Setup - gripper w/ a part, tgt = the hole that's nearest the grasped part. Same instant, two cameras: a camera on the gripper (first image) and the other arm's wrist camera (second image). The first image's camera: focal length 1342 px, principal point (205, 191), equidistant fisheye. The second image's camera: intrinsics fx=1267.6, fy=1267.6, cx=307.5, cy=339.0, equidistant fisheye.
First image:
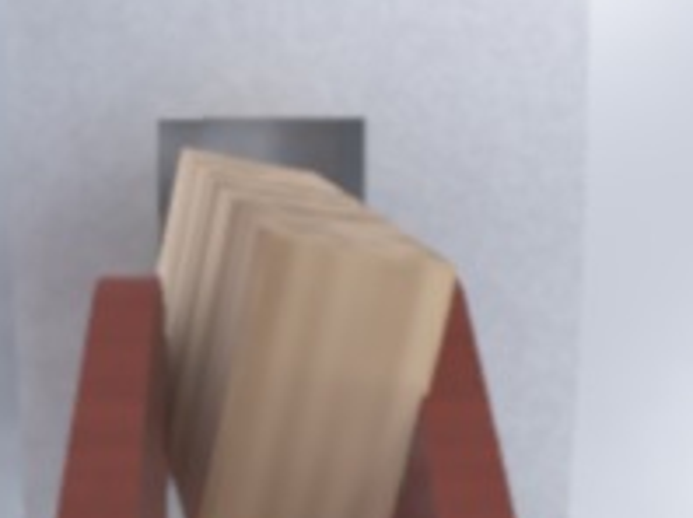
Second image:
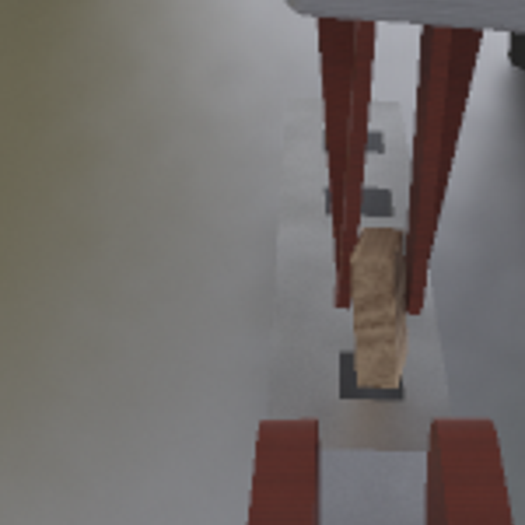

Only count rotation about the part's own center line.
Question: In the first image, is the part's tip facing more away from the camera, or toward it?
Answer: Away

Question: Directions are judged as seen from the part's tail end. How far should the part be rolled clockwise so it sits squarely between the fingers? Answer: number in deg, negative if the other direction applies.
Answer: -12

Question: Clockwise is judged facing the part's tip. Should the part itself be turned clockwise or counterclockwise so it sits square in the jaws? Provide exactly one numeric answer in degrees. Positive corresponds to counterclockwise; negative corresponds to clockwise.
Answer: -12
